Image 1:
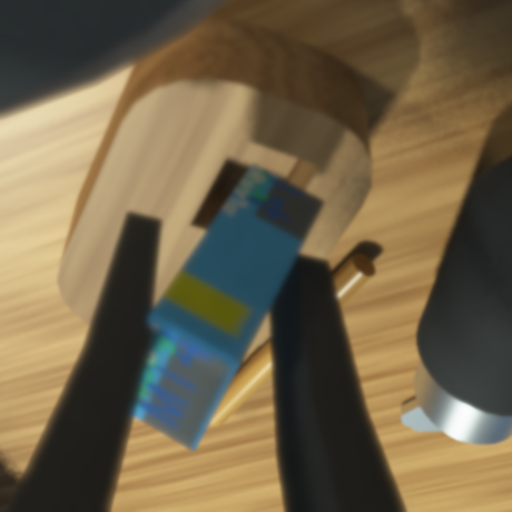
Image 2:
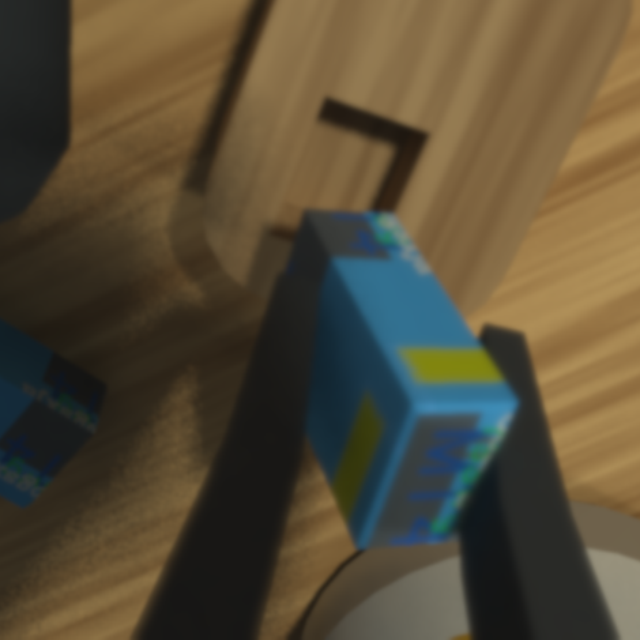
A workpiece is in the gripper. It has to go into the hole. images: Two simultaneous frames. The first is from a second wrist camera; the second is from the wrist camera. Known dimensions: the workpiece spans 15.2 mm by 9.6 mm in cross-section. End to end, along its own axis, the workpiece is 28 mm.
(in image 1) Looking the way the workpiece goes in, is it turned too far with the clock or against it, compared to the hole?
Against it

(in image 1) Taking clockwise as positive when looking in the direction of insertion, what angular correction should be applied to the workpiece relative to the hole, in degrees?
5°

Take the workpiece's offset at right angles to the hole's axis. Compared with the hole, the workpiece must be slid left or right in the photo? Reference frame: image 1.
Left

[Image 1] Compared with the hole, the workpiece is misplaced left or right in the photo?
Right

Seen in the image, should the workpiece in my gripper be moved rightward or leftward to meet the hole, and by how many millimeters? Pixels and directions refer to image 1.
Leftward, 2.3 mm

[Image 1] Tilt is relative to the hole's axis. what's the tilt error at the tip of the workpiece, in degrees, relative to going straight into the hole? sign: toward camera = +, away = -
-7°

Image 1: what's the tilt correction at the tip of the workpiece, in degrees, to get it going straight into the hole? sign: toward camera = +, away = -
+7°

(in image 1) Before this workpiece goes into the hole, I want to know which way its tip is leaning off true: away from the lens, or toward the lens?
Away from the lens

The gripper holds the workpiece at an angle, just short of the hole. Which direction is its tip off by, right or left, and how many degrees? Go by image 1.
Right, 19 degrees

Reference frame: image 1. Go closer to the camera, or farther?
Farther.

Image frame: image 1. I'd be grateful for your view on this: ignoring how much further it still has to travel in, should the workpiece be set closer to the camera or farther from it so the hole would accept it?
farther

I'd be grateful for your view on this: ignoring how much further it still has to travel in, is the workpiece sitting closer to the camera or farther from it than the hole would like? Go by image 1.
closer
